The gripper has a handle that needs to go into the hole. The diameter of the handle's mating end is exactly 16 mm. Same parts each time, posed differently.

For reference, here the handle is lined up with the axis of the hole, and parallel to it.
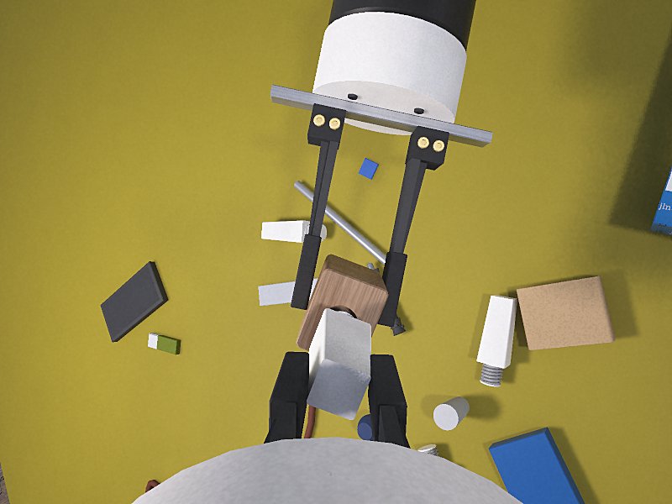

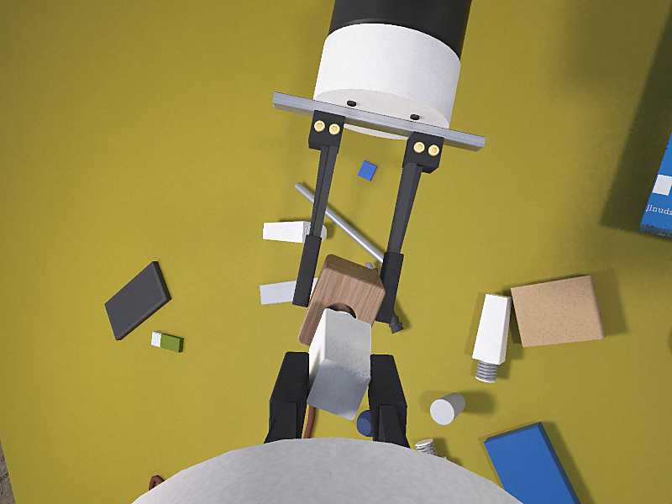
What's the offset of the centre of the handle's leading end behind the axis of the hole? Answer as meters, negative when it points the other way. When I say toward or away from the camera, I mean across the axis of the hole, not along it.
-0.0016
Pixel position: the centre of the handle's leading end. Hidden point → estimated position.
(340, 327)
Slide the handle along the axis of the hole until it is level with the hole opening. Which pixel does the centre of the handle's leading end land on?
(340, 316)
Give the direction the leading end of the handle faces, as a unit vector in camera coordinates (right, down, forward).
[0.02, -0.15, 0.99]
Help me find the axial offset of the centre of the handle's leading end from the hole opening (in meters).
0.0168 m

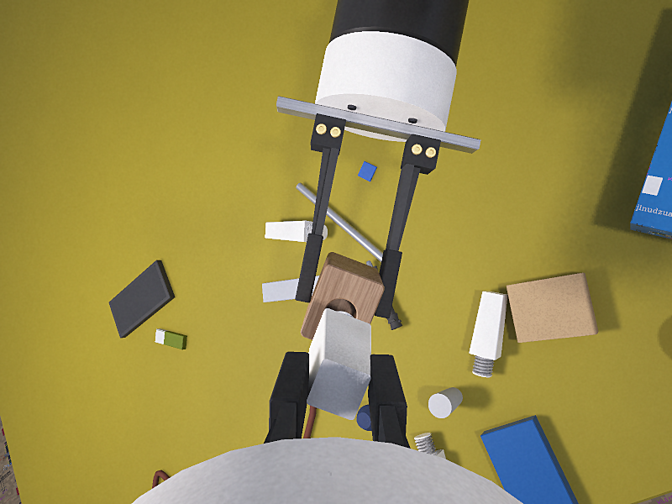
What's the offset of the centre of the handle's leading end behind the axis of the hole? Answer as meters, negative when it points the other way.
-0.0020
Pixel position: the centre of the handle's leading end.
(340, 327)
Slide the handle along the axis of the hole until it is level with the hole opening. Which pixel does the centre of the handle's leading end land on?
(340, 310)
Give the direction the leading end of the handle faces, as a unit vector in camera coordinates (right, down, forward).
[0.02, -0.15, 0.99]
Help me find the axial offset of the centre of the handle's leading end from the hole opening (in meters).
0.0279 m

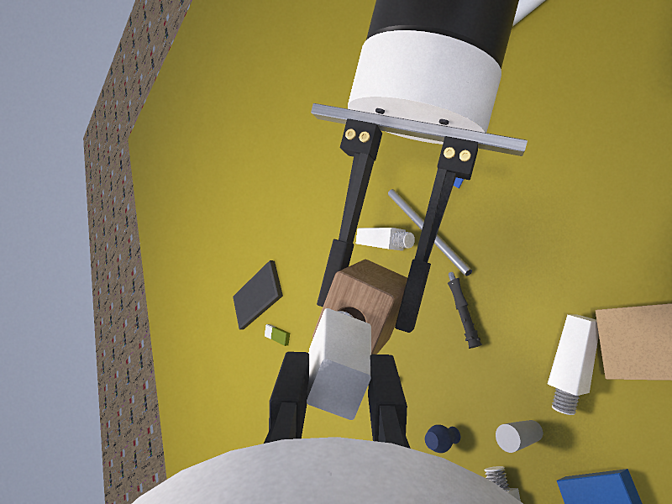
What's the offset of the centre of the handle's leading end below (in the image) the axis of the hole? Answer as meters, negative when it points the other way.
-0.0043
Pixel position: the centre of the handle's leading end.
(340, 327)
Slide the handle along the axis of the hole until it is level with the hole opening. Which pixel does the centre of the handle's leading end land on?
(355, 315)
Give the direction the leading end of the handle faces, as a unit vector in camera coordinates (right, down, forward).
[0.02, -0.15, 0.99]
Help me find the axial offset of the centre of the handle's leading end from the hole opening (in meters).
0.0218 m

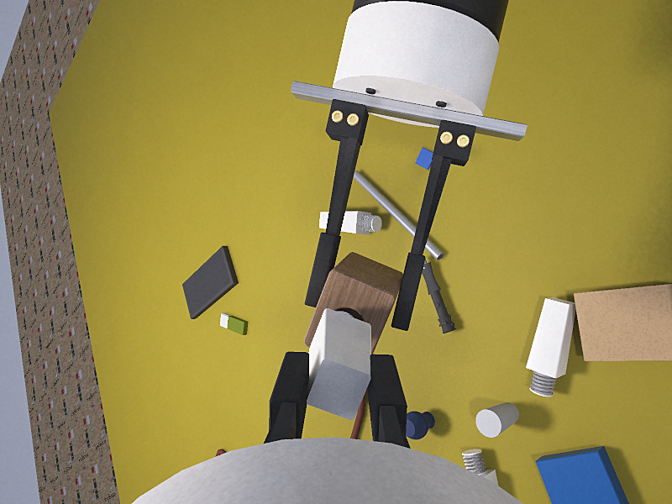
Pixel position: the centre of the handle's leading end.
(340, 327)
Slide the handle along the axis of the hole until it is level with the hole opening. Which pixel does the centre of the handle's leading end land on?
(341, 324)
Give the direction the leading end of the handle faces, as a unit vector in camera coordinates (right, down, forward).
[0.02, -0.15, 0.99]
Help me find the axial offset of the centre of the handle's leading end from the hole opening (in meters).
0.0031 m
